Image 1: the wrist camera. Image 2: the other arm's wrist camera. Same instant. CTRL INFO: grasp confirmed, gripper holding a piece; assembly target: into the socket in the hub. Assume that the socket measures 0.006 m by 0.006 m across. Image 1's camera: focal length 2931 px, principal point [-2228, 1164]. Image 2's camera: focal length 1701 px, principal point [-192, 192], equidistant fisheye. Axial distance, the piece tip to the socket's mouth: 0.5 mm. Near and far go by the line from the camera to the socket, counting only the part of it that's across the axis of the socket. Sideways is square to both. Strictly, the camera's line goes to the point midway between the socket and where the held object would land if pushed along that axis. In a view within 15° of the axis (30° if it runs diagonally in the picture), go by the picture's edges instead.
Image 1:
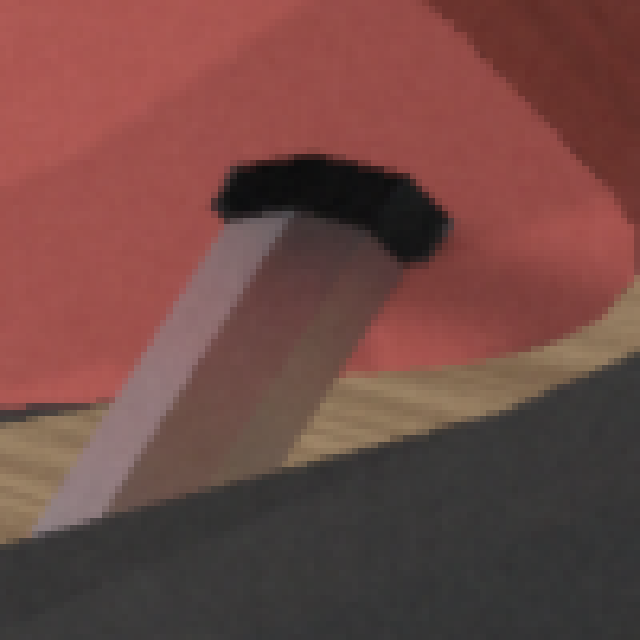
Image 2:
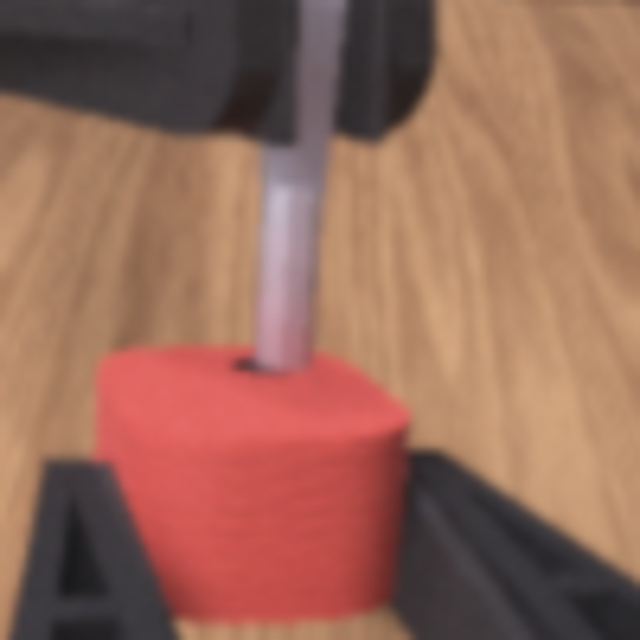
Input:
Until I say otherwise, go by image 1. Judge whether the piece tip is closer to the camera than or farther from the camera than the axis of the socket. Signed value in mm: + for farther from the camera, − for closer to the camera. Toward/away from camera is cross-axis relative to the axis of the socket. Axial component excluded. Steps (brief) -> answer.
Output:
Image 1: tip at [307, 258], socket at [329, 214]
Image 2: tip at [283, 363], socket at [264, 365]
Let g be the gap along the axis, d the offset away from image 1's camera, and s the offset to the right in image 1
s ≈ 0.1 mm
In image 1 it looks 1.4 mm out along the axis: 0.85 g + 0.52 d = 1.4
In image 2 it looks 1.8 mm across the axis (right is positive): 0.88 d + 0.48 s = 1.8
Solving: g = 0.4 mm, d = 2.0 mm
Answer: 2.0

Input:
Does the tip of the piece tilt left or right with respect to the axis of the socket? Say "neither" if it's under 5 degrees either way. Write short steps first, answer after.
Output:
Tip at [307, 258]
10 mm back along its center line: [148, 510]
If it were straight, that would be at [149, 510]
The difference has a component of 0.9 px left
At about 34.94 px/mm, that's 0.9 / 34.94 = 0.0 mm
Its back end leans asin(0.0 / 10) = 0° that way
Answer: neither

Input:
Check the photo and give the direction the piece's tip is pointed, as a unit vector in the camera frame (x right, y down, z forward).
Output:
[0.52, -0.85, -0.02]

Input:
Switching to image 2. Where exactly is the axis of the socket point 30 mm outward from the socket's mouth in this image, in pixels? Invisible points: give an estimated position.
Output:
[278, 40]

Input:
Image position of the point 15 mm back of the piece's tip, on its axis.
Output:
[292, 202]

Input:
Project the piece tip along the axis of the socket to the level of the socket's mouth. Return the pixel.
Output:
[283, 368]

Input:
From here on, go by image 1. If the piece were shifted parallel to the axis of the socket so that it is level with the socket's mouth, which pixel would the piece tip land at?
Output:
[315, 245]

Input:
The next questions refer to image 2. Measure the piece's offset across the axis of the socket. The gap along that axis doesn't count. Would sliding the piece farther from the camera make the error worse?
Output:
No

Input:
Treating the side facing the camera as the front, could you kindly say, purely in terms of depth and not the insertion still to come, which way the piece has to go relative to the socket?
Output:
Toward the back
